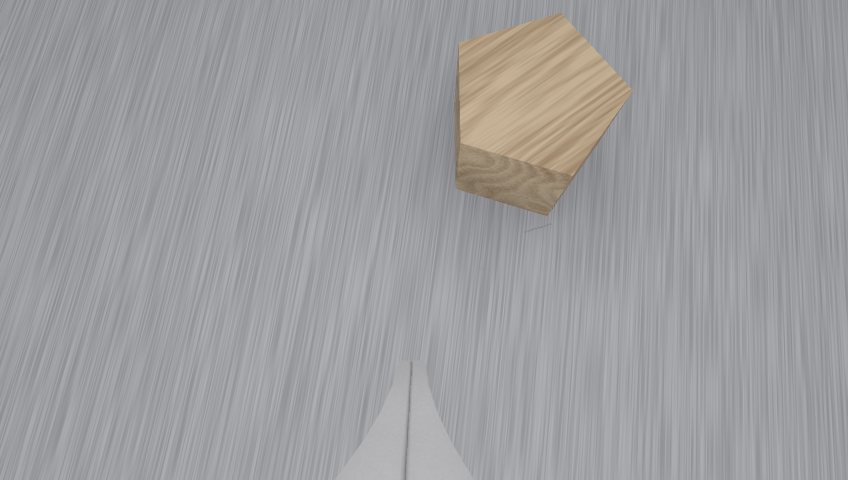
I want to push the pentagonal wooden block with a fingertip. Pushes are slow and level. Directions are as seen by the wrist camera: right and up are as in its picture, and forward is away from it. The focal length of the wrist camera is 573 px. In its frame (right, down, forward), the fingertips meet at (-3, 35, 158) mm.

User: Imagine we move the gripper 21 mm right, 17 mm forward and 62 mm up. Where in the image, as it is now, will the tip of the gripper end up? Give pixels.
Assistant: (480, 149)

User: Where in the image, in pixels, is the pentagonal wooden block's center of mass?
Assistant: (526, 120)

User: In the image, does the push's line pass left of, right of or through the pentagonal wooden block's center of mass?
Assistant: Left of it

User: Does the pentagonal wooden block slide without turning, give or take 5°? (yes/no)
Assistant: no
